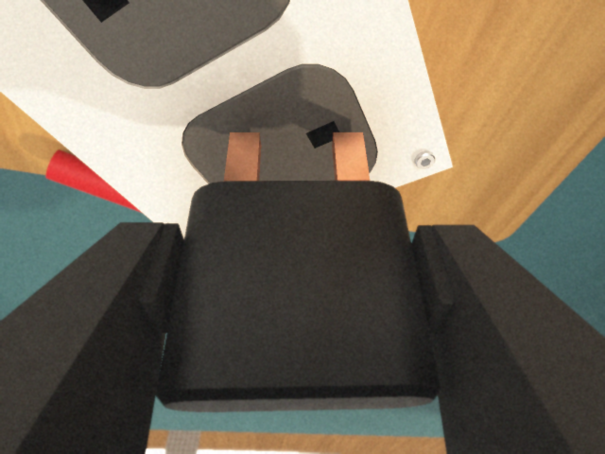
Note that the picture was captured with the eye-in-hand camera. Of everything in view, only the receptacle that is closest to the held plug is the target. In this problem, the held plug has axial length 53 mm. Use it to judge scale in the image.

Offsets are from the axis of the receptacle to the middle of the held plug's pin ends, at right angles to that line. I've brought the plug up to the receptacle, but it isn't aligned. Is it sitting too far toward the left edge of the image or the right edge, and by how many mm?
The right edge, 3.4 mm
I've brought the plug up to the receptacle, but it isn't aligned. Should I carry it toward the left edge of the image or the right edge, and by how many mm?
The left edge, 3.4 mm
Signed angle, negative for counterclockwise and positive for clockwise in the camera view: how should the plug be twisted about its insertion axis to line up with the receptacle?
-28.0°
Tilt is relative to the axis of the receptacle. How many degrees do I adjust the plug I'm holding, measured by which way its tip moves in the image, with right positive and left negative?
1.6°
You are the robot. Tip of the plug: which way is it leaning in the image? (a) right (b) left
b
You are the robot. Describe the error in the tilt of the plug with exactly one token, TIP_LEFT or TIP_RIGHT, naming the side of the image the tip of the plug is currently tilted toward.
TIP_LEFT
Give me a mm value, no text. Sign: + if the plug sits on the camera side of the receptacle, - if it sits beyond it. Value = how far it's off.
5.9
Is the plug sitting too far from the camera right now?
No
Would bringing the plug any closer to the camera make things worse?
Yes
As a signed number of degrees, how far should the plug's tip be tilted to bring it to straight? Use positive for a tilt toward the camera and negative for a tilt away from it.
-10.3°
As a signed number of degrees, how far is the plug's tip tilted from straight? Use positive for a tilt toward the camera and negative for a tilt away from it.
+10.3°
